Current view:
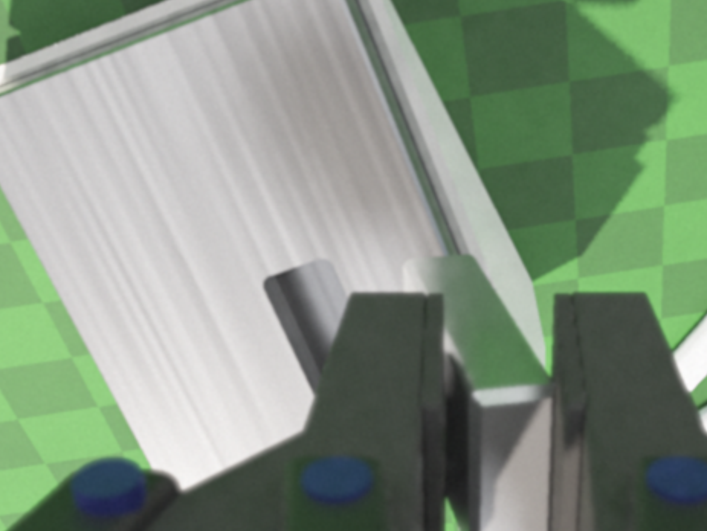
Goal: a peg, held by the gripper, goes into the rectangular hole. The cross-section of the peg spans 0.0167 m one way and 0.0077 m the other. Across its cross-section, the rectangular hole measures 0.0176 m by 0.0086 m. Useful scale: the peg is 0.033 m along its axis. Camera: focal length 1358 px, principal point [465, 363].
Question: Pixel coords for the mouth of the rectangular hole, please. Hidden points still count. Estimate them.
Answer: [324, 335]
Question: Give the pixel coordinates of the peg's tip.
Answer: [438, 326]
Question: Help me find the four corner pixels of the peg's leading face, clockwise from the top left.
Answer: [410, 263], [465, 259], [465, 386], [412, 391]
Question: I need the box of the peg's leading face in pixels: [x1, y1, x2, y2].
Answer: [410, 259, 465, 391]
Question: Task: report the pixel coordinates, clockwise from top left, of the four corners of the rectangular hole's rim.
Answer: [258, 279], [328, 255], [388, 389], [320, 411]
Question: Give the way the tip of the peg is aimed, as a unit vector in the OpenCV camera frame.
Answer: [-0.22, -0.42, 0.88]
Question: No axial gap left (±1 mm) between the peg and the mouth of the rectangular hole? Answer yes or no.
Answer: No
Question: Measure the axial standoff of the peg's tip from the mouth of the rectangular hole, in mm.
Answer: 7
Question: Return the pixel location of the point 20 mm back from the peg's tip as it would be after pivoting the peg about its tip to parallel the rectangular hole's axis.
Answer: [424, 413]
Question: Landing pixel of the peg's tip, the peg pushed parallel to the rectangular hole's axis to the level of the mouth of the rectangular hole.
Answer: [443, 300]
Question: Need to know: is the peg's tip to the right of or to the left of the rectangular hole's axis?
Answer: Right
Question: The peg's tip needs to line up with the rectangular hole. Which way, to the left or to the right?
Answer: Left
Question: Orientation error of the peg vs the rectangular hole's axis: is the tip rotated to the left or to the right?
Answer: Left
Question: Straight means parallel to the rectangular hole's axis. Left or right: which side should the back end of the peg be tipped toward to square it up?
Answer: Left
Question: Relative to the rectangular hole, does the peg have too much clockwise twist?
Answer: Yes.
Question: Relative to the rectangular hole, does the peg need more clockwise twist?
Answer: No.
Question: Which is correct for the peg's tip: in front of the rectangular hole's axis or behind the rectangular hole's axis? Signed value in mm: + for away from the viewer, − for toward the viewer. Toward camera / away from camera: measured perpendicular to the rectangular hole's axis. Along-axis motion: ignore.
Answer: -8
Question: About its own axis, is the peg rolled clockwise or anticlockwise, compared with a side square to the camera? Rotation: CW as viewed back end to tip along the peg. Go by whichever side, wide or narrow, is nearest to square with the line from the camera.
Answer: Clockwise
